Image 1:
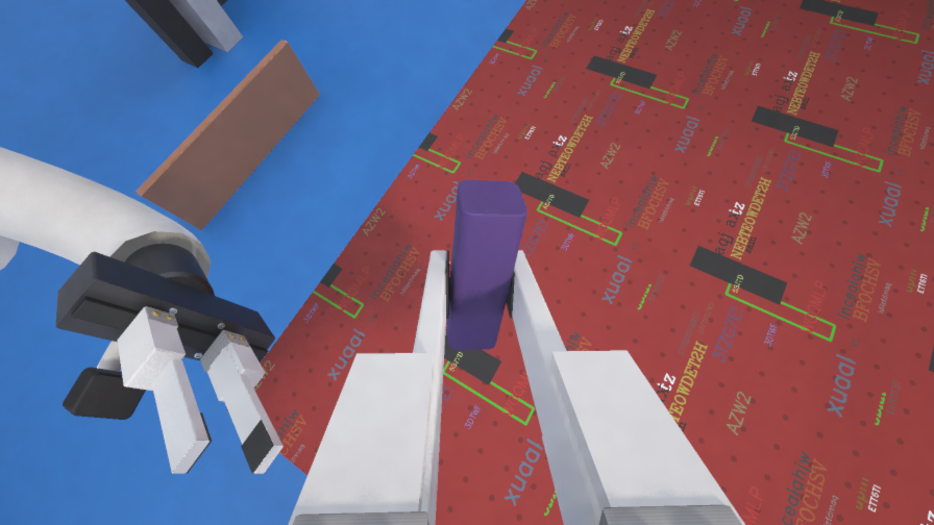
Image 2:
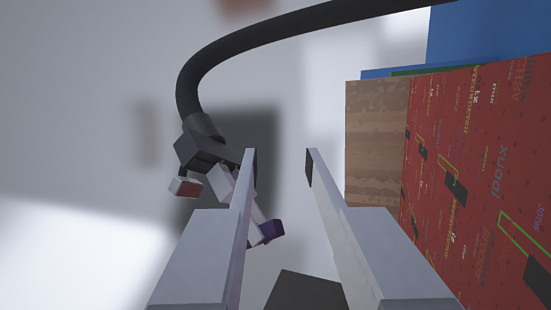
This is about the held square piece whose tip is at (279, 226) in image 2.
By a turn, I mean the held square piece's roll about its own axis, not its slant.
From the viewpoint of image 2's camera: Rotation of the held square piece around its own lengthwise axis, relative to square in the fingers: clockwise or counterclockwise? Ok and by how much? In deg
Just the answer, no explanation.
3.4 deg clockwise
